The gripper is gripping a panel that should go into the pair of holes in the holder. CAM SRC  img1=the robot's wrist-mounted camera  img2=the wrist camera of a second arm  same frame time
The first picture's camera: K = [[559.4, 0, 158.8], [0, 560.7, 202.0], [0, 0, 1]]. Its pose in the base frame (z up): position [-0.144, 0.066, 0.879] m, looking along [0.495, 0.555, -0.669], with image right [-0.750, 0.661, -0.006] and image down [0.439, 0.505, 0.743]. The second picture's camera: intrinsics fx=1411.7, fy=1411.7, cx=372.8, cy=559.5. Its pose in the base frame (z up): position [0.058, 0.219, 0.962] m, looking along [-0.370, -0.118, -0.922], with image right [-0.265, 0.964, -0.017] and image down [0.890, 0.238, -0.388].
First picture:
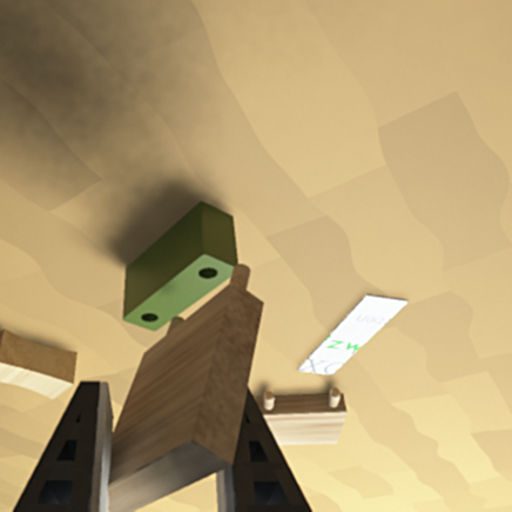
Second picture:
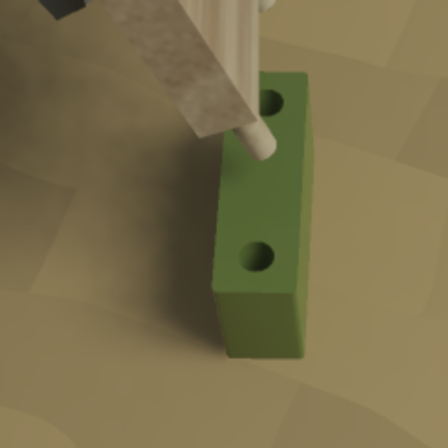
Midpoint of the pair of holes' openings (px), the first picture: (177, 296)
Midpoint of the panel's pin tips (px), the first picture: (209, 296)
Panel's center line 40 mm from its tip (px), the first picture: (165, 441)
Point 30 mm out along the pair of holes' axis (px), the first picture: (179, 406)
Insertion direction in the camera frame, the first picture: [0.01, -0.74, 0.67]
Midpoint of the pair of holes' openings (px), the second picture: (261, 177)
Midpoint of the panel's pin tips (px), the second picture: (264, 75)
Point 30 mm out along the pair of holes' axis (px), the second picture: (239, 23)
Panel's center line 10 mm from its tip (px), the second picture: (234, 26)
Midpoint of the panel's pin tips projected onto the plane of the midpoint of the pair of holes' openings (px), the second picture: (268, 105)
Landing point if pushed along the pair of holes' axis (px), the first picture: (207, 274)
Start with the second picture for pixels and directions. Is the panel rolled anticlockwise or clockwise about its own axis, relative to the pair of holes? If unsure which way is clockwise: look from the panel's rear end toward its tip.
Anticlockwise
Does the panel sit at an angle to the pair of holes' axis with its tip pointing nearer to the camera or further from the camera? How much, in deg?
Nearer, 3°
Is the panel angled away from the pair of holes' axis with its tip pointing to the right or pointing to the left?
Right
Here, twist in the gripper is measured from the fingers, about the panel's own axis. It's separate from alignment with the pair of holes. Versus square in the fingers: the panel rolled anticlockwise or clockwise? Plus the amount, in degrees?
Clockwise, 33°
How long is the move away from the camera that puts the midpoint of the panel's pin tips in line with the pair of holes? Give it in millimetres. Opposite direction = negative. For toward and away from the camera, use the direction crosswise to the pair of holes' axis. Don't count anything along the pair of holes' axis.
-12.7
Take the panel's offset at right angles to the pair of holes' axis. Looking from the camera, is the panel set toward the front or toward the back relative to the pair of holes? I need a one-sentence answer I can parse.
It is set toward the back.
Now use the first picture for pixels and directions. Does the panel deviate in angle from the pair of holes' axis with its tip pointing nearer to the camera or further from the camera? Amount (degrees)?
Further, 12°
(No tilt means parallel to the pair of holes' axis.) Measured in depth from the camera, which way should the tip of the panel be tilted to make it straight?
Toward the camera
